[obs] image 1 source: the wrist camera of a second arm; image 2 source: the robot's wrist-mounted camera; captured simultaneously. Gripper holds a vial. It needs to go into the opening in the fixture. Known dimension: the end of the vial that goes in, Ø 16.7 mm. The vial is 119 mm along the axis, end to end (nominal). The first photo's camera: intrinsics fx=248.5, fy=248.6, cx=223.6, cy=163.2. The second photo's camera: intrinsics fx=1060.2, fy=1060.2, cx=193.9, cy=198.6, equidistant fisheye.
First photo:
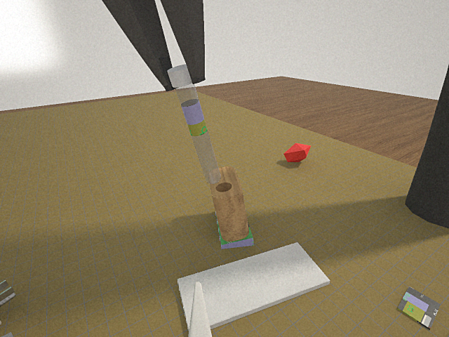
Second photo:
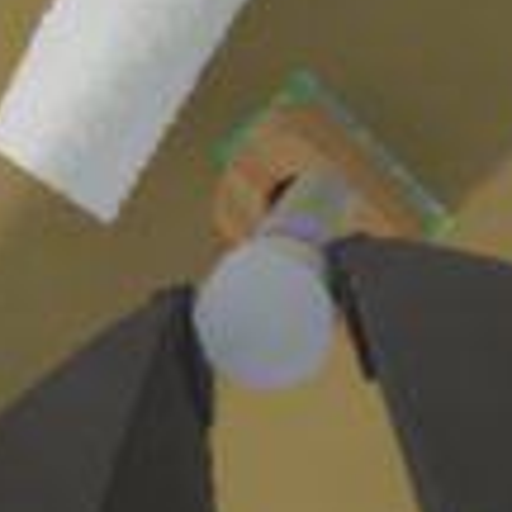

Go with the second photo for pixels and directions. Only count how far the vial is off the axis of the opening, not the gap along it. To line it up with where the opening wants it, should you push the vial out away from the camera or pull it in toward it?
Push out

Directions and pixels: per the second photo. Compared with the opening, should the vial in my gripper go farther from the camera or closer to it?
It should go farther from the camera.

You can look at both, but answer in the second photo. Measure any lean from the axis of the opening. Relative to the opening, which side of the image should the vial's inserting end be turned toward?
Left

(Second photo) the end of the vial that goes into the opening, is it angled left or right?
right

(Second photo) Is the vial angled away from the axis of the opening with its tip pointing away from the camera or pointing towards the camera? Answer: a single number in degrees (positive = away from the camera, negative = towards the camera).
+6.2

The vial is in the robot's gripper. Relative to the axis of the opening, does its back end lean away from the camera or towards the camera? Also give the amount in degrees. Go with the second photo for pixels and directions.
6.2° towards

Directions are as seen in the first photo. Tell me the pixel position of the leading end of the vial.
(213, 179)

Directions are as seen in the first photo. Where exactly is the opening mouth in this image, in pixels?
(223, 187)

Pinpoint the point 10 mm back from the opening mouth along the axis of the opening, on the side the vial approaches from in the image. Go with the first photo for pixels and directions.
(222, 179)

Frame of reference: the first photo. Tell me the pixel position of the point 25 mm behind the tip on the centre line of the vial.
(208, 160)

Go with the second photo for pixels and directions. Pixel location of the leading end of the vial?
(321, 199)

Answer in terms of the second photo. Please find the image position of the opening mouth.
(298, 209)

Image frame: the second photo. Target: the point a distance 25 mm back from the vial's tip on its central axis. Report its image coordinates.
(314, 215)

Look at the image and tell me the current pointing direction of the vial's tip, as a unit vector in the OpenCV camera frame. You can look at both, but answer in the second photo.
[0.18, -0.14, 0.97]

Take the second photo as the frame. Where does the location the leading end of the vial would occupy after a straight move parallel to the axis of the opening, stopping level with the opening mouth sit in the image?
(323, 187)

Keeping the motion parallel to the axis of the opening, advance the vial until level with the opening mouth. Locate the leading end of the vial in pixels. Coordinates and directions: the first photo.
(215, 188)
